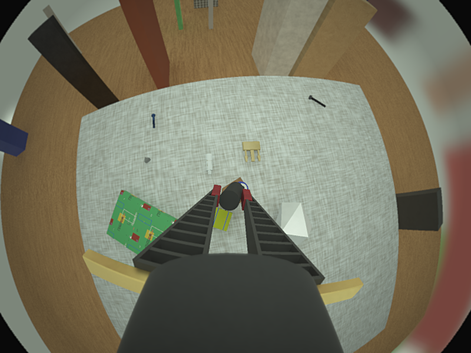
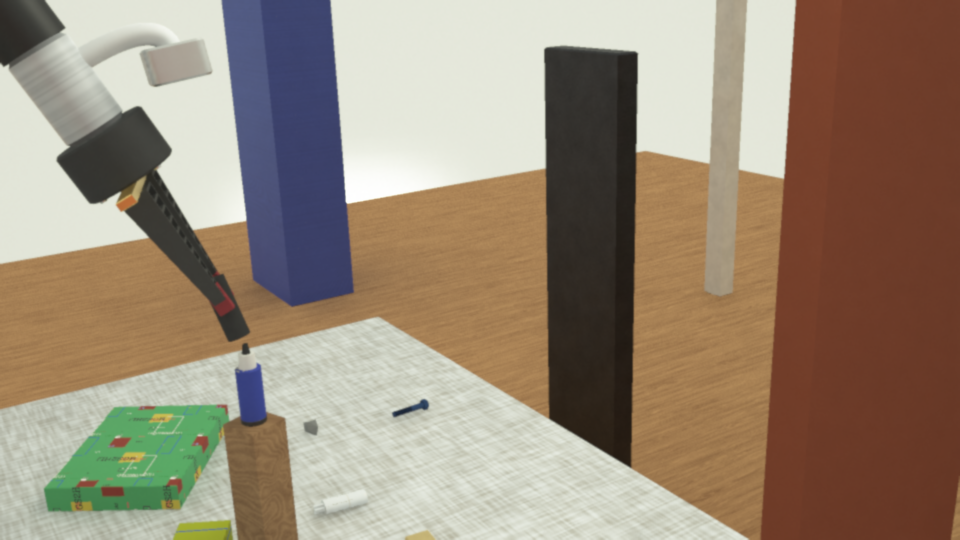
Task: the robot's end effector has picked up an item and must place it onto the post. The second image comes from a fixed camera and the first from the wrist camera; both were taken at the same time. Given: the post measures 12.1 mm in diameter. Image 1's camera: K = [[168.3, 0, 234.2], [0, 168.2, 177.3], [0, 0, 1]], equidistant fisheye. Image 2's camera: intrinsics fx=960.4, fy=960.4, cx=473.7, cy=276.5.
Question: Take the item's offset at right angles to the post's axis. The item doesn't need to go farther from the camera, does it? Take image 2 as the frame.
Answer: No, it doesn't.
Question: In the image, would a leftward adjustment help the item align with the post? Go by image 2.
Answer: No
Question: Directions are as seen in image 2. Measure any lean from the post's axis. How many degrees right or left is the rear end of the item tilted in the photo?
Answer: 17° left.
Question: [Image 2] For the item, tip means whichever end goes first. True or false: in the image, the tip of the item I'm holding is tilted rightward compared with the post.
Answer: True
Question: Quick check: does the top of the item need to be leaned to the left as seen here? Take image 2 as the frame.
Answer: No.
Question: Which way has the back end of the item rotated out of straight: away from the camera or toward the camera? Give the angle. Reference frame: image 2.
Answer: Away from the camera, 10°
